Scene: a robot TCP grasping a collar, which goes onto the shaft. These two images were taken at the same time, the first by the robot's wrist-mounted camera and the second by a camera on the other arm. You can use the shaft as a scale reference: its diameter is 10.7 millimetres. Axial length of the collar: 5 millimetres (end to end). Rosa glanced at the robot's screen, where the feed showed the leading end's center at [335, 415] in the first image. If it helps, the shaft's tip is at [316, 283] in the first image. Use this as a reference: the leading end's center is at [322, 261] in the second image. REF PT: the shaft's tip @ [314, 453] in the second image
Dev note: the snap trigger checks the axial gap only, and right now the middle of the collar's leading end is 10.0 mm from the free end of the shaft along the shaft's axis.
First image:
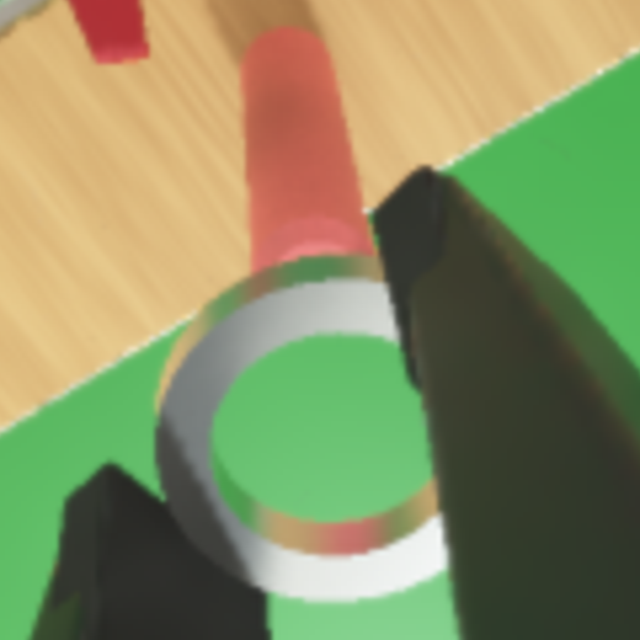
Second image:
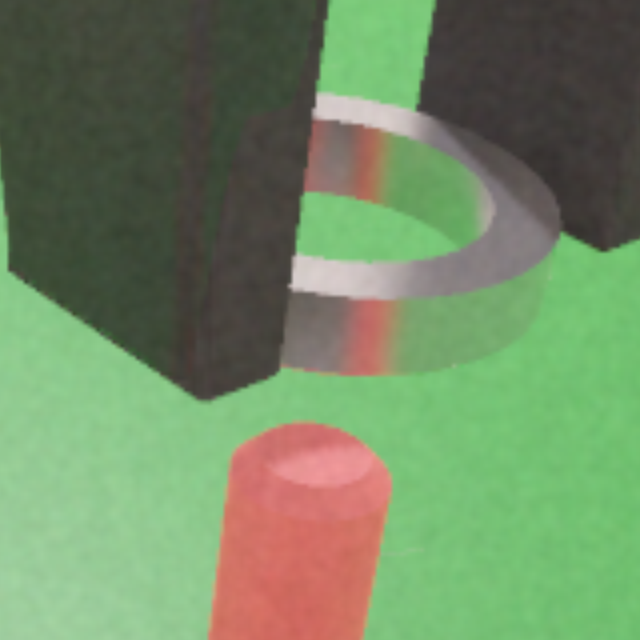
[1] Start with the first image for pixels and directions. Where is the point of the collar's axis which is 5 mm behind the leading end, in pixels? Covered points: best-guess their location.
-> [339, 446]
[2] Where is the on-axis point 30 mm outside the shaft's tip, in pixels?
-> [341, 467]
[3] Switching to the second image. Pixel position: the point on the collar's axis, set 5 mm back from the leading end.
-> [333, 189]
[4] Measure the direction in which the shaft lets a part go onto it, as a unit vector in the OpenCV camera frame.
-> [-0.11, 0.77, 0.63]
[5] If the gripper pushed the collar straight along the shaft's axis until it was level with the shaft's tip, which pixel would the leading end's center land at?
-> [302, 395]
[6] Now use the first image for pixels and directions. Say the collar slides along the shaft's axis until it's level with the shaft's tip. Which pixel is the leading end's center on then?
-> [327, 358]
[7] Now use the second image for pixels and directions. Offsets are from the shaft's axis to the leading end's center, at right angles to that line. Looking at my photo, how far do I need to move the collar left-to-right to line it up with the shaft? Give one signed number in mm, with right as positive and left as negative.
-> +1.4 mm
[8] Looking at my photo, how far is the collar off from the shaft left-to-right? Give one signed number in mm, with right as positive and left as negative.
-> -1.4 mm
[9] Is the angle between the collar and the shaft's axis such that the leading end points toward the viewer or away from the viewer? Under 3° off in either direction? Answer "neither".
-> neither
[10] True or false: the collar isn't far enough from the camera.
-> False
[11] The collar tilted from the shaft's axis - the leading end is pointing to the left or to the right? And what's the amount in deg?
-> 0.2° left
